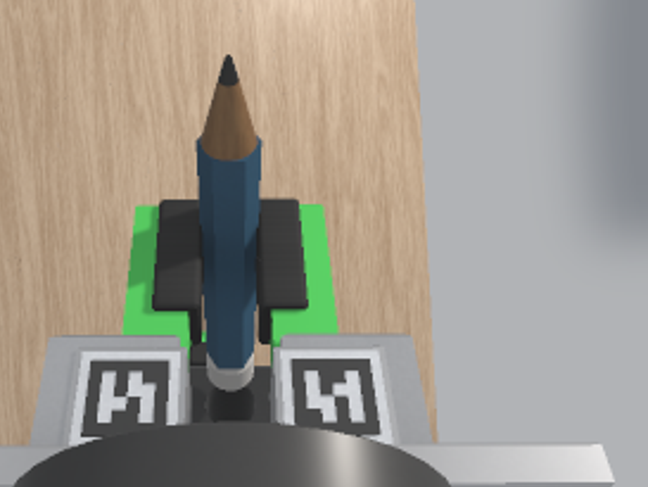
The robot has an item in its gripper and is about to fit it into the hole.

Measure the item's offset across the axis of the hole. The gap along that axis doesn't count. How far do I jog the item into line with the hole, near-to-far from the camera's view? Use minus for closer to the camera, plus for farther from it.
-4.1 mm
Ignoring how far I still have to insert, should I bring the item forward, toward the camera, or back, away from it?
I should bring it forward.
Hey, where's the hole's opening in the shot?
(230, 404)
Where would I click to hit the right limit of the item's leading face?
(249, 371)
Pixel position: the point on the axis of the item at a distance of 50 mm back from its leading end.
(229, 229)
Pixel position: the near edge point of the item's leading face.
(230, 388)
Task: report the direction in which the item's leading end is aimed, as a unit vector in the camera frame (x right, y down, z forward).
[0.01, 0.70, 0.71]
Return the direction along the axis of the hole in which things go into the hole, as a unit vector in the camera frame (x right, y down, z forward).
[0.01, 0.70, 0.71]
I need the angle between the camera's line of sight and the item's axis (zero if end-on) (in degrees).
30 deg
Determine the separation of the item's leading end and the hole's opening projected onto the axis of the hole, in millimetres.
7.5 mm
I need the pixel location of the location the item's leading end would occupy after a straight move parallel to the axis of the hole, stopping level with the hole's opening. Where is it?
(230, 388)
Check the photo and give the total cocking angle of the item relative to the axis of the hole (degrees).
0 deg
